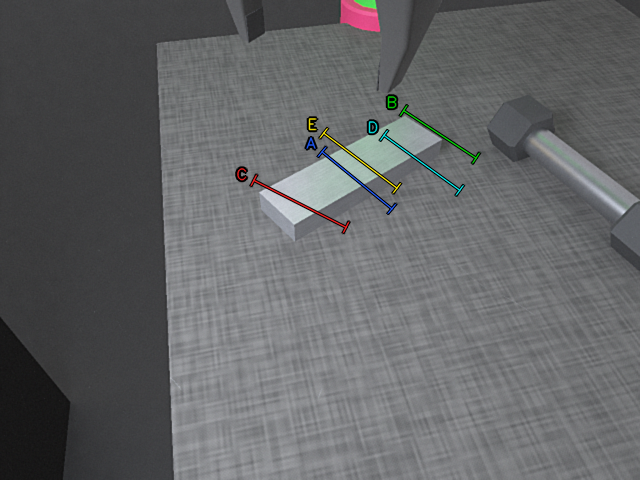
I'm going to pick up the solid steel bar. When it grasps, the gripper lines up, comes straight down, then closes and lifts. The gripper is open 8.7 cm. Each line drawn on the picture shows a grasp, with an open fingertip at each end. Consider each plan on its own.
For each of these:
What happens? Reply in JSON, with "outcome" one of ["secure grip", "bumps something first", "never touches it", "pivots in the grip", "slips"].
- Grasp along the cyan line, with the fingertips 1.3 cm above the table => {"outcome": "bumps something first"}
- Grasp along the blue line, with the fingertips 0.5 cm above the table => {"outcome": "secure grip"}
